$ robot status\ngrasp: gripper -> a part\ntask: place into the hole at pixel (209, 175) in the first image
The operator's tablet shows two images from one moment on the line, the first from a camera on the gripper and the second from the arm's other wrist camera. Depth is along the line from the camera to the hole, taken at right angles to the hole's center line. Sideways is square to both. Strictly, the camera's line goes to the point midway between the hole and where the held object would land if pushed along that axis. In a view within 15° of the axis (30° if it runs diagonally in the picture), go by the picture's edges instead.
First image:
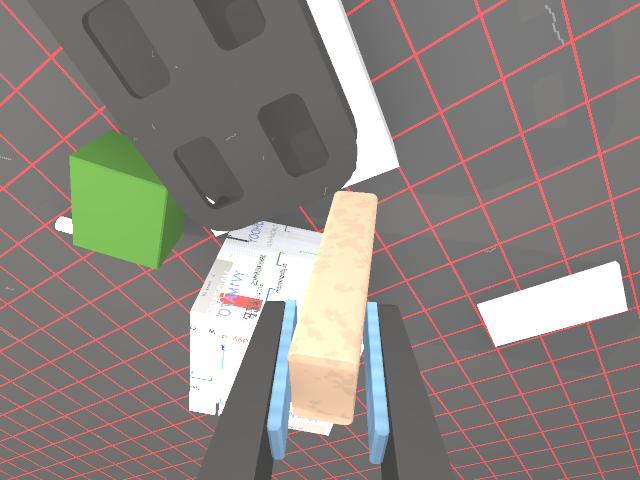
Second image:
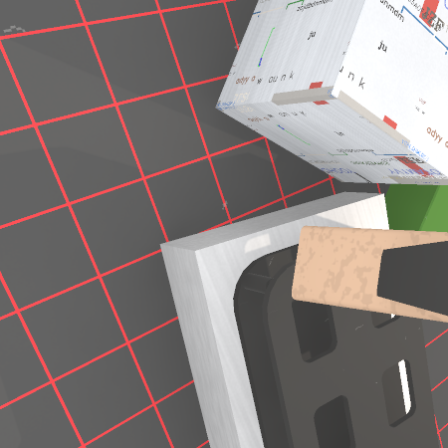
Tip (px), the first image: (354, 223)
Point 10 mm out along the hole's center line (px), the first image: (198, 189)
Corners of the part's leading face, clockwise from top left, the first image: (334, 189), (378, 193), (372, 253), (333, 249)
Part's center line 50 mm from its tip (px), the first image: (323, 386)
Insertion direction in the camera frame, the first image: [0.07, -0.56, 0.82]
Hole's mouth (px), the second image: (384, 293)
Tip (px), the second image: (311, 264)
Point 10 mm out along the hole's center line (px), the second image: (404, 297)
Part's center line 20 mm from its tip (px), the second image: (366, 269)
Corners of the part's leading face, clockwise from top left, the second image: (301, 224), (331, 231), (320, 302), (289, 299)
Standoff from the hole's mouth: 16.2 mm
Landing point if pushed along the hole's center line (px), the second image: (277, 258)
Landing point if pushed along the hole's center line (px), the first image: (354, 195)

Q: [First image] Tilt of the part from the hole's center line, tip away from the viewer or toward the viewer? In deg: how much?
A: Toward, 5.0 degrees

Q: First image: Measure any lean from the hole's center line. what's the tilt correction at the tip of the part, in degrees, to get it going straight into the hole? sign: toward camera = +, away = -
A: -5.0°

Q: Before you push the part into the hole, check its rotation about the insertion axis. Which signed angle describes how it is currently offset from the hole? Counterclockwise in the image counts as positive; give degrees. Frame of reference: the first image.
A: -25.2°

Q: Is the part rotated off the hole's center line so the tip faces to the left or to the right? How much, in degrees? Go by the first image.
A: Right, 4.6 degrees

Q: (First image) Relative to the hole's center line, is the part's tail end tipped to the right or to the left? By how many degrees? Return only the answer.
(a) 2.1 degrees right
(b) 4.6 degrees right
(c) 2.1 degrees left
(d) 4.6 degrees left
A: d

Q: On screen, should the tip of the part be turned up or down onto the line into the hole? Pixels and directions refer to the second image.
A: up

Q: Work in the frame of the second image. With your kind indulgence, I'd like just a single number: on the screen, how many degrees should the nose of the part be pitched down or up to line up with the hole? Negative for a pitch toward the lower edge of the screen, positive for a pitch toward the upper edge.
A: +3.3°
